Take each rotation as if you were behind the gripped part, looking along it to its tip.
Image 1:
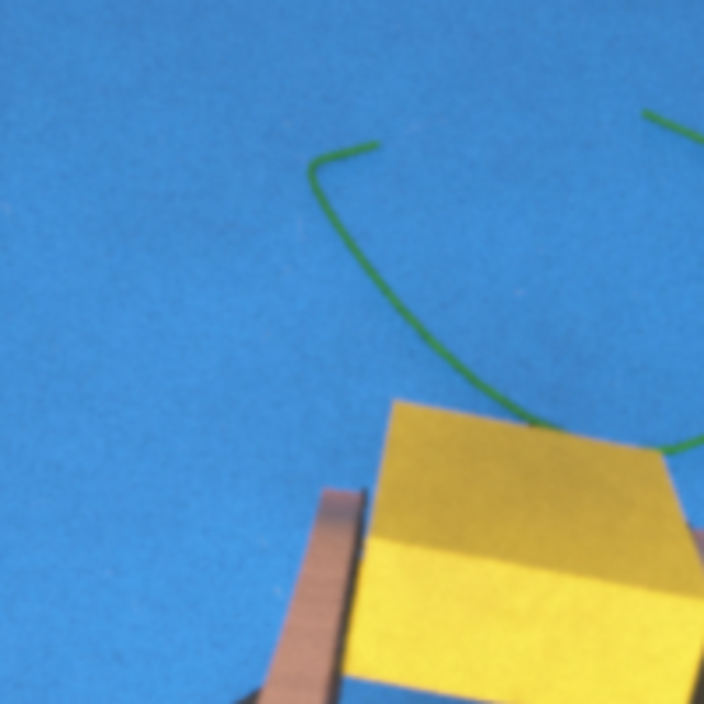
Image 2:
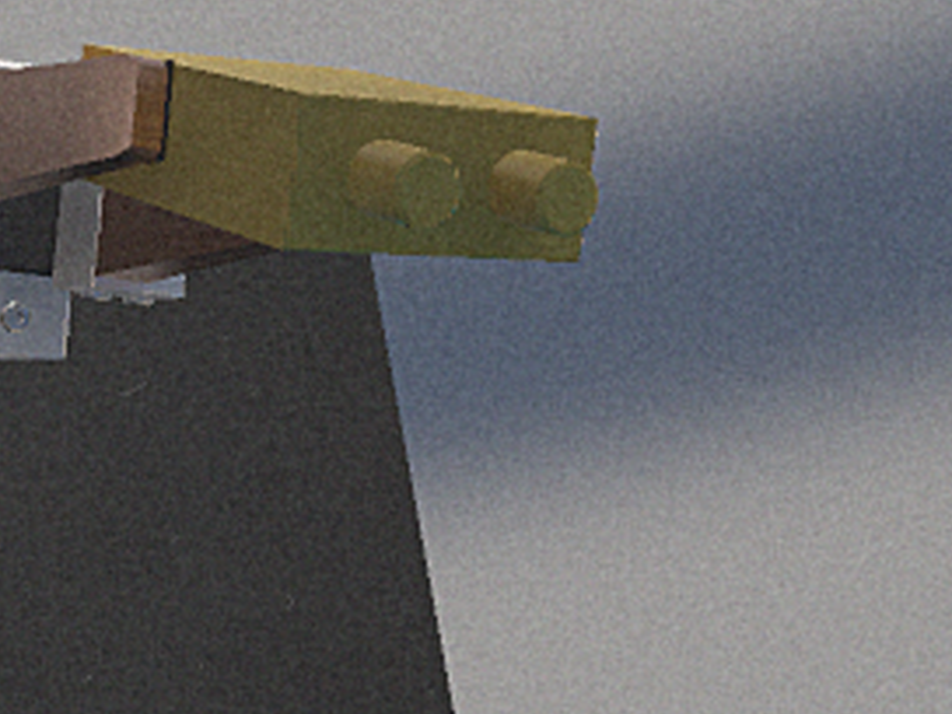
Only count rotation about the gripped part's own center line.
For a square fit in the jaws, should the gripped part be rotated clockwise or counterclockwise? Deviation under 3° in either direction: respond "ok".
Counterclockwise
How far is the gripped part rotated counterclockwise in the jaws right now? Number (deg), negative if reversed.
-5
